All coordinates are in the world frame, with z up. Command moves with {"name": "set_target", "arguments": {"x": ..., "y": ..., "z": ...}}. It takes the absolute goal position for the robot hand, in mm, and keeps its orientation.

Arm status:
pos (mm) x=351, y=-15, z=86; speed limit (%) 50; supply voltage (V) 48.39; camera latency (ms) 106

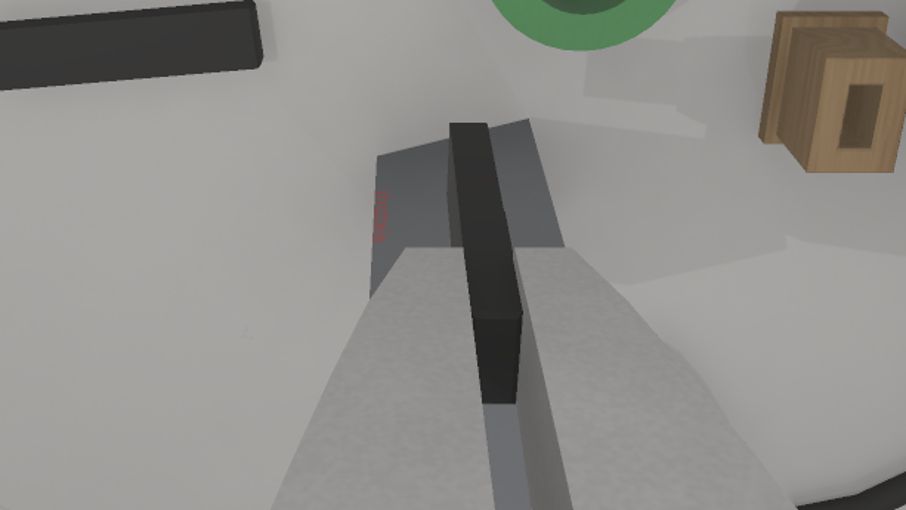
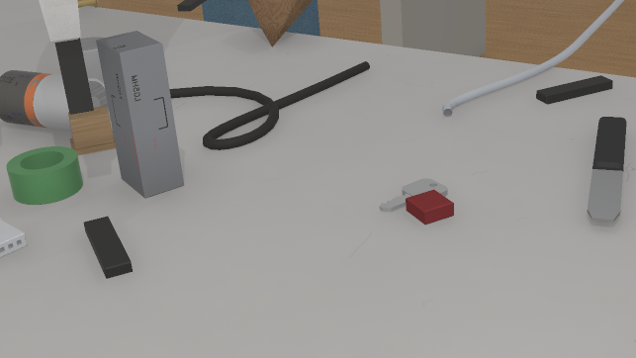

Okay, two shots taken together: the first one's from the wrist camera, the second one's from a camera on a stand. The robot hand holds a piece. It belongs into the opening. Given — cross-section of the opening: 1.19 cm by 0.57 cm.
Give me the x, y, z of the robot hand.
x=351, y=-15, z=86
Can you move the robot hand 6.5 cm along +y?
{"name": "set_target", "arguments": {"x": 351, "y": 50, "z": 86}}
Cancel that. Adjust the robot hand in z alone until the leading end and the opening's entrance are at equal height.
{"name": "set_target", "arguments": {"x": 351, "y": -15, "z": 59}}
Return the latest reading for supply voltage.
48.39 V
